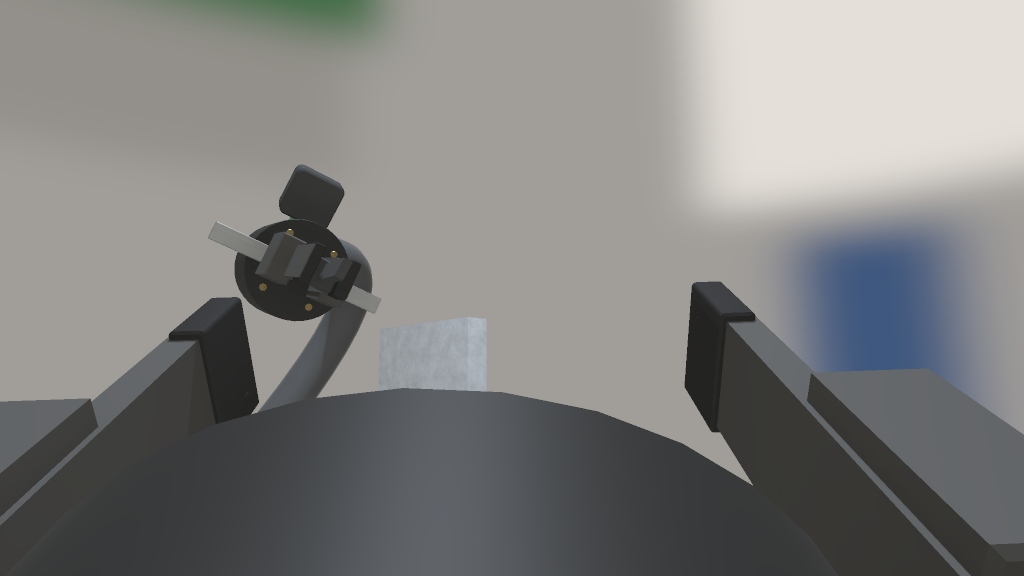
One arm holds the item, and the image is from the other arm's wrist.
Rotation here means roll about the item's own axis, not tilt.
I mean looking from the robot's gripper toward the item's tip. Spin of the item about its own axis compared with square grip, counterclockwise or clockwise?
Counterclockwise
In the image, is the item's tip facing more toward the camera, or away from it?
Toward
